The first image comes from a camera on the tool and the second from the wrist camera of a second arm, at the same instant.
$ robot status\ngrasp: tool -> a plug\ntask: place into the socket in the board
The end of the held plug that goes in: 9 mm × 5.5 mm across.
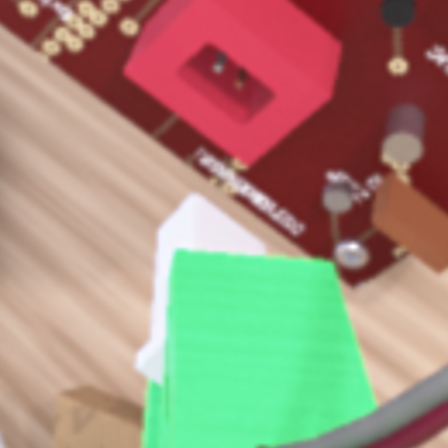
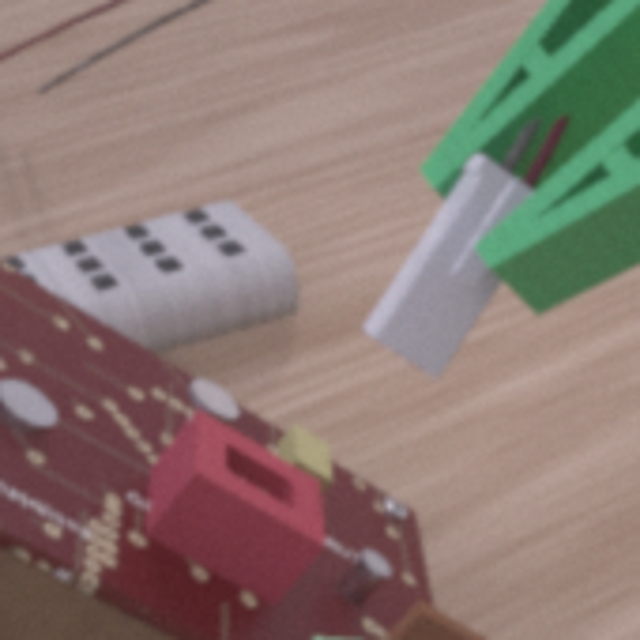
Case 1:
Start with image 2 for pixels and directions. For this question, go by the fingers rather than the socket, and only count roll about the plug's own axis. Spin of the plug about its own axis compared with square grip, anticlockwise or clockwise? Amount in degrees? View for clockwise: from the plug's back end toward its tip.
31.8° clockwise
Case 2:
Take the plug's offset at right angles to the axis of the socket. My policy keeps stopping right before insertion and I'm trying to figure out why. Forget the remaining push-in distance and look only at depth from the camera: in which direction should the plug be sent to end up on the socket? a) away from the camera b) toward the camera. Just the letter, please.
b
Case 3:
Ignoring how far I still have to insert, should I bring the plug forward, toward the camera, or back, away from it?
I should bring it forward.
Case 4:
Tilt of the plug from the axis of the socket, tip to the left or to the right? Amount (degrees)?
6.1° right
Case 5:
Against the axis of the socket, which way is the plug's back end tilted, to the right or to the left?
left
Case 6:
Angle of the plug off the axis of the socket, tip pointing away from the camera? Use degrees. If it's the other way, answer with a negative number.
-16.9
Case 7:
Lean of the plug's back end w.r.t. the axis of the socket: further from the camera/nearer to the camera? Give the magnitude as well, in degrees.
16.9° further
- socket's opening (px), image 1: (226, 84)
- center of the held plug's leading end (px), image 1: (212, 238)
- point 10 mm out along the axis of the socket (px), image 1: (207, 141)
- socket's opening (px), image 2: (260, 476)
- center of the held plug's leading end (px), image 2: (399, 355)
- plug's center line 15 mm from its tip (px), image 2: (475, 240)
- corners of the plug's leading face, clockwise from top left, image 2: (360, 329), (424, 371), (438, 381), (373, 338)
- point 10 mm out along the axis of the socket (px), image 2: (312, 413)
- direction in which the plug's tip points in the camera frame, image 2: [-0.55, 0.82, 0.12]
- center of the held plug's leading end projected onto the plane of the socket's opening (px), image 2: (286, 491)
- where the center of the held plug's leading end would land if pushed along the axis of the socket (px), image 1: (251, 104)
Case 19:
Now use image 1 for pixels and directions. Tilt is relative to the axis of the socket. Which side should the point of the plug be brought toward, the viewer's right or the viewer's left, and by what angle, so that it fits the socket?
The viewer's right, 7.8°
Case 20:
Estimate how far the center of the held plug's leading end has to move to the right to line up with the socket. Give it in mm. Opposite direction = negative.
-3.2
